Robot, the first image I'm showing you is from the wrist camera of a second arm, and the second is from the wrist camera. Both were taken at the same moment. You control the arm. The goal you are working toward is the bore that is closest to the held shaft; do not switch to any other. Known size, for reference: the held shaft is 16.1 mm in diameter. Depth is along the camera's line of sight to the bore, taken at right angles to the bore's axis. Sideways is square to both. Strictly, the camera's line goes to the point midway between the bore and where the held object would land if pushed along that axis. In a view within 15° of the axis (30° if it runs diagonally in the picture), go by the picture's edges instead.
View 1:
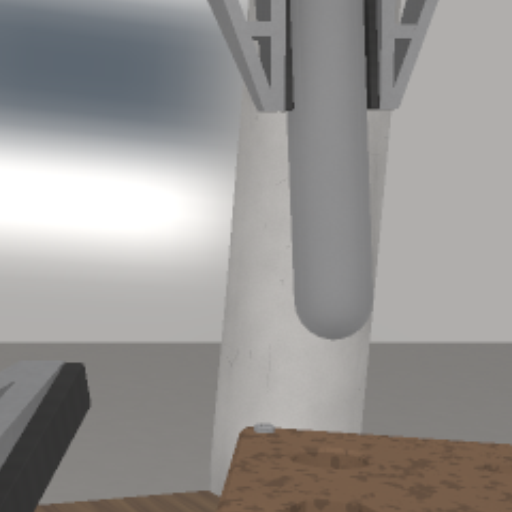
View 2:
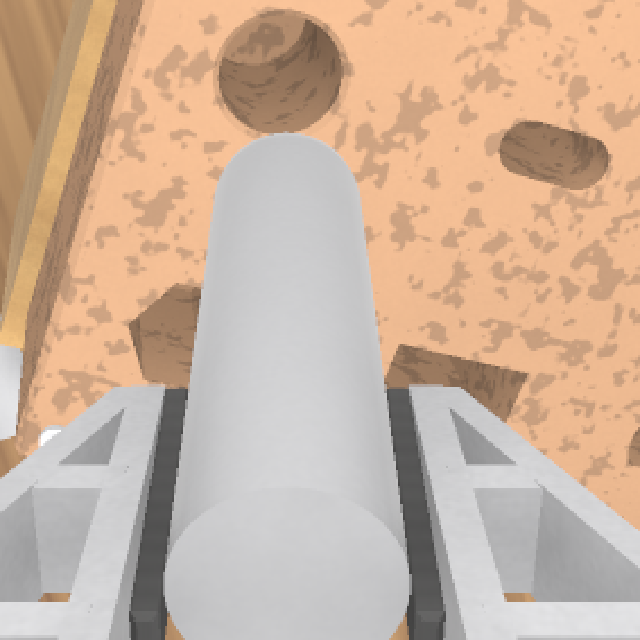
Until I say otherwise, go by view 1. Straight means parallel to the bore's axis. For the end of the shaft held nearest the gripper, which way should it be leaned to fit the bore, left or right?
right

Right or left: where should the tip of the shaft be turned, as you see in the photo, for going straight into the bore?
left

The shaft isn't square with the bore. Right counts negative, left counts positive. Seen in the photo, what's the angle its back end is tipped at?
8°

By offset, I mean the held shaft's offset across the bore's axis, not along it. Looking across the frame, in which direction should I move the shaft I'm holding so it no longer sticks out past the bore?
To the right.

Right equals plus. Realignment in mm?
1.4 mm

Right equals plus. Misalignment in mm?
-1.4 mm

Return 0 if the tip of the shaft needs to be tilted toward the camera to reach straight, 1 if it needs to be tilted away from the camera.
0

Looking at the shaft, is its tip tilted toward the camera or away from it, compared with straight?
away

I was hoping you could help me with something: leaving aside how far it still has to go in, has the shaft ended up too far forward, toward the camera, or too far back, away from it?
forward
